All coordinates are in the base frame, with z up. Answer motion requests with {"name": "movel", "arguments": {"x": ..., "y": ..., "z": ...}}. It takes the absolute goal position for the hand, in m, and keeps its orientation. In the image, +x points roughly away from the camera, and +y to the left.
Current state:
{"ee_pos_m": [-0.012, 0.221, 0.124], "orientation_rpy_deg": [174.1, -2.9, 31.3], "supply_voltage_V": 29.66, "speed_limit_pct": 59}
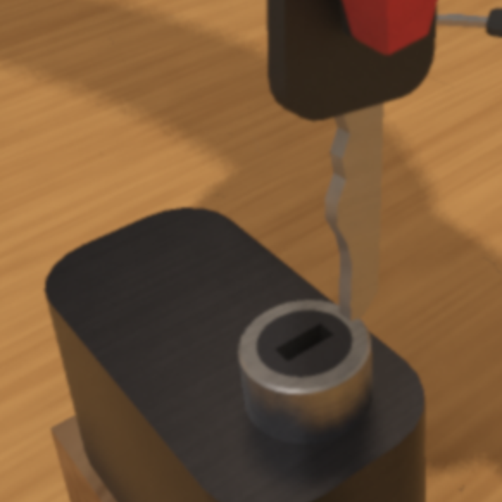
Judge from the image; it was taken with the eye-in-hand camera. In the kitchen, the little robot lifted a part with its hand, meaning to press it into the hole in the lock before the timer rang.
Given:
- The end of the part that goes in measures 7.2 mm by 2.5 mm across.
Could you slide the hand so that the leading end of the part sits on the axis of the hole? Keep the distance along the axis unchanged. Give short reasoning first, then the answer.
Now at [-0.012, 0.221, 0.124]
Move by [0.001, 0.006, 0.000]
x: -0.012 + 0.001 = -0.011
y: 0.221 + 0.006 = 0.227
z: 0.124 + 0.000 = 0.124
So: {"name": "movel", "arguments": {"x": -0.011, "y": 0.227, "z": 0.124}}
